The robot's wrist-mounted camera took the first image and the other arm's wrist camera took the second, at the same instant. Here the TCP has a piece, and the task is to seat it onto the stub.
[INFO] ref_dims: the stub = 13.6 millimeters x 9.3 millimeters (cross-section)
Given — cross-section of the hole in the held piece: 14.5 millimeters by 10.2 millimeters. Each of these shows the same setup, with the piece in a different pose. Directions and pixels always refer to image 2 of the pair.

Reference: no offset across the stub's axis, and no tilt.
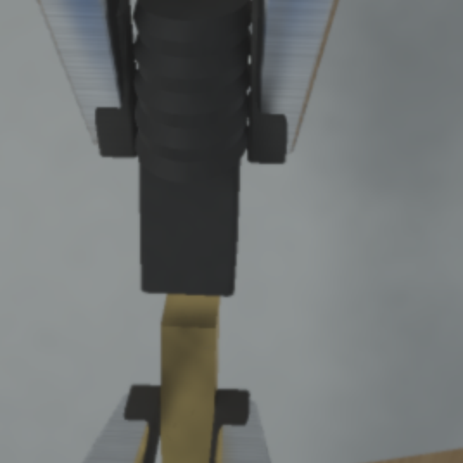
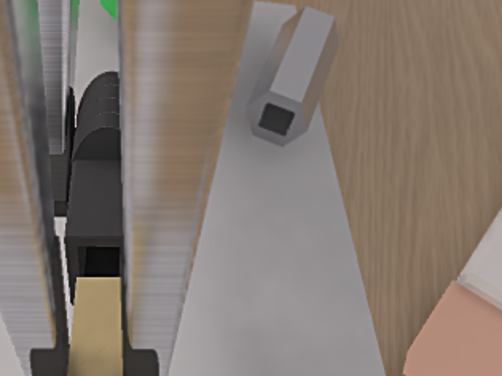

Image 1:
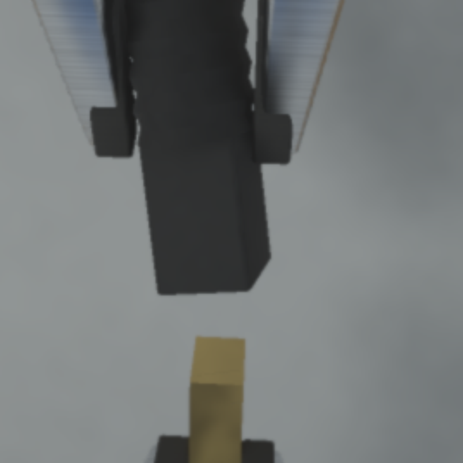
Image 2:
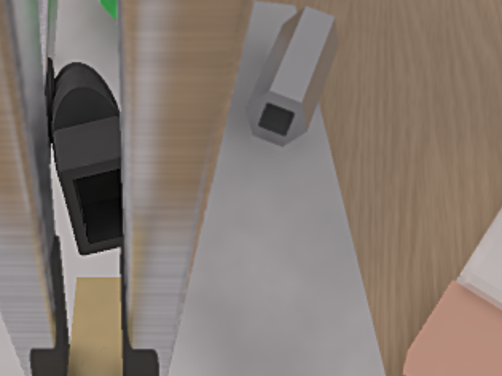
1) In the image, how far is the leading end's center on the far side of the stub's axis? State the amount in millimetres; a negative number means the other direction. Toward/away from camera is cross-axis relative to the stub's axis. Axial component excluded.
-6

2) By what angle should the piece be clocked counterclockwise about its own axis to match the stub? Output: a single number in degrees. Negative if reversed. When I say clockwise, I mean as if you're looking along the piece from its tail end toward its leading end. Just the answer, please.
+9.5

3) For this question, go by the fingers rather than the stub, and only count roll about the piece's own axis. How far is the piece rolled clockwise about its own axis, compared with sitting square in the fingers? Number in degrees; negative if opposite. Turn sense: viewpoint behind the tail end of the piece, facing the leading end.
+10.6

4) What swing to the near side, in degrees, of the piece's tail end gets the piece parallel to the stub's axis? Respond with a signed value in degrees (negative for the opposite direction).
+16.4
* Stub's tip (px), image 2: (103, 302)
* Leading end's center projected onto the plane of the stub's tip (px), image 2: (99, 280)
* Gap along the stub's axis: 21 mm

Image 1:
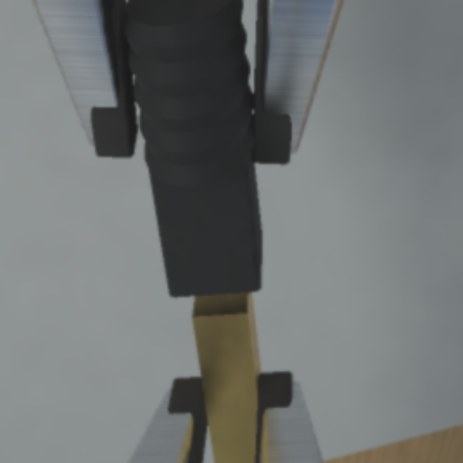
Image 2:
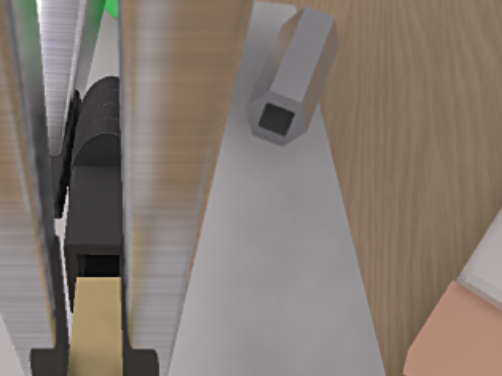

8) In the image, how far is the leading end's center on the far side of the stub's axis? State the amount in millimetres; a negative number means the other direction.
0

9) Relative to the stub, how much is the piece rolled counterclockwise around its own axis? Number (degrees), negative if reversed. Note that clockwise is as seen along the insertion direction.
0.0

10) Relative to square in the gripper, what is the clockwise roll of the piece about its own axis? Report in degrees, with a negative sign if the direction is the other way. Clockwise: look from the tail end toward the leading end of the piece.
-0.1

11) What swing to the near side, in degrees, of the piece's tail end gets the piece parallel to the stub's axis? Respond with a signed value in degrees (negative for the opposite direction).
-0.3
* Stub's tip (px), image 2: (103, 302)
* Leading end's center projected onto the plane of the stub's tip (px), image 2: (103, 302)
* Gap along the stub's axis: 6 mm

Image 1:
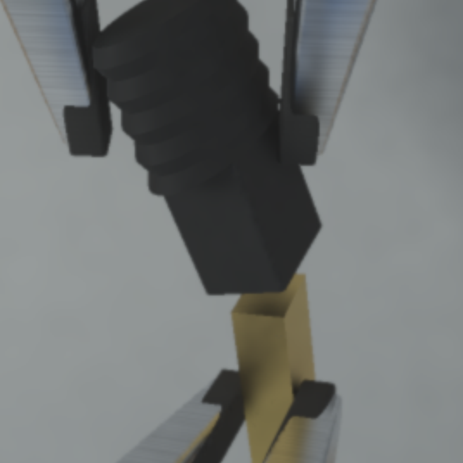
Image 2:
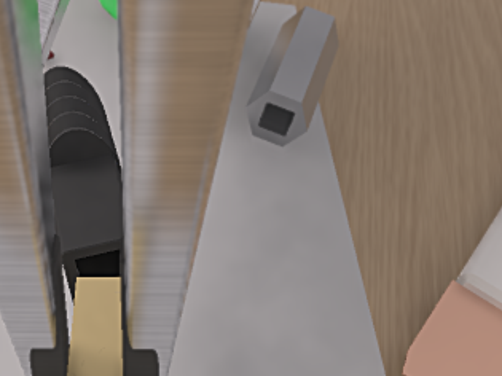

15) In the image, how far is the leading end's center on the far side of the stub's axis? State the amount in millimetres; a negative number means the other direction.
0

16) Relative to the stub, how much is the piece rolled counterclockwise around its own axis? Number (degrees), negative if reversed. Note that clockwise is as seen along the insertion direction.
-5.7

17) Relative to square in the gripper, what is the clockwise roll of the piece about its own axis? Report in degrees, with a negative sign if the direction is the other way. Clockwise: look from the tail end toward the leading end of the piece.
+22.7

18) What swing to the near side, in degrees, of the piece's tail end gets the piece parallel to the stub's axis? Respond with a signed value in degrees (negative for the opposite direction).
-3.2
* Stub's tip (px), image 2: (103, 302)
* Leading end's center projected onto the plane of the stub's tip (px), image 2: (104, 302)
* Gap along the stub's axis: 7 mm

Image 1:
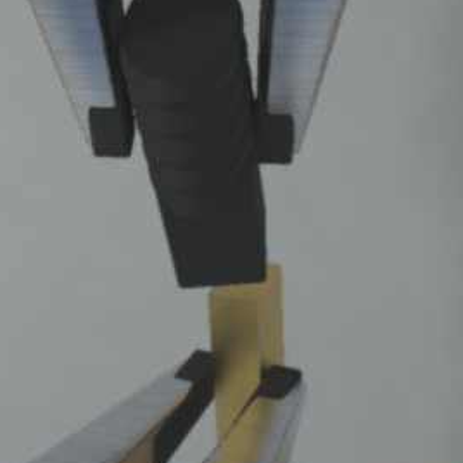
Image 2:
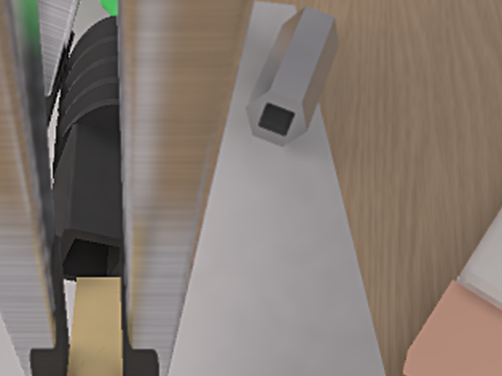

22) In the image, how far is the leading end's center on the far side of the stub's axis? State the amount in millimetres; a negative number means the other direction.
-3

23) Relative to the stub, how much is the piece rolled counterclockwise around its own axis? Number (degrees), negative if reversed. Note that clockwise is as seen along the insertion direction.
+18.9

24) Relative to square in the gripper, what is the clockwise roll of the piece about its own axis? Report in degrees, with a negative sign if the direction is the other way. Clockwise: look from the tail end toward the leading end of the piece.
-1.8

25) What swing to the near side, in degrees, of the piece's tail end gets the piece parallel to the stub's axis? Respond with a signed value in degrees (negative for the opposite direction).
-17.4
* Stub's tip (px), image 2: (103, 302)
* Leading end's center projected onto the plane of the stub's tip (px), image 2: (88, 290)
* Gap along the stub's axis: 8 mm

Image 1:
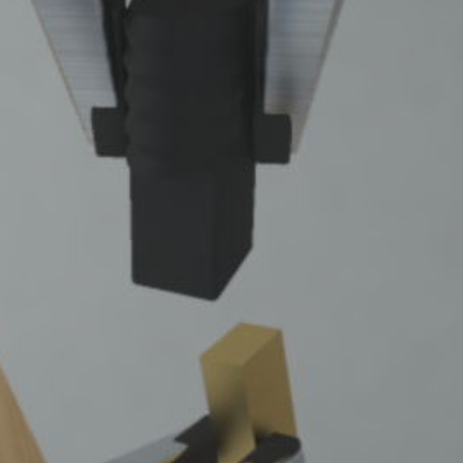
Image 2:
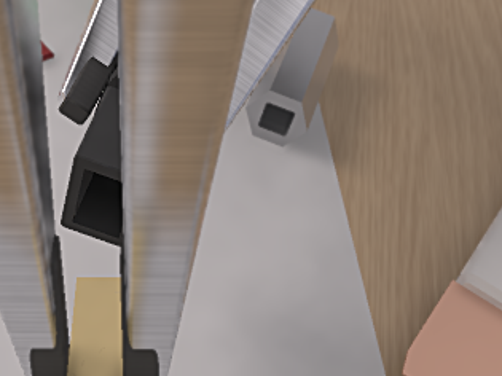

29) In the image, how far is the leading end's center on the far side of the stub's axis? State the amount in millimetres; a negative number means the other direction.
-8

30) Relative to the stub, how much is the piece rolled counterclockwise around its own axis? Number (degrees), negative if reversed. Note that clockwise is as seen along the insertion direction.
+14.2

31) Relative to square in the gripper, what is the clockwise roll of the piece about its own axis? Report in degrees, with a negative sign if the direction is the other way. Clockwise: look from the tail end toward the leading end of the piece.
+17.1

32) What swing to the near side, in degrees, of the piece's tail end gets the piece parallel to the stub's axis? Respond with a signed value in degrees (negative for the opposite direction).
-1.9
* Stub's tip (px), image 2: (103, 302)
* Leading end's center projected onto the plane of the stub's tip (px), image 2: (97, 271)
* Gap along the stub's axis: 19 mm
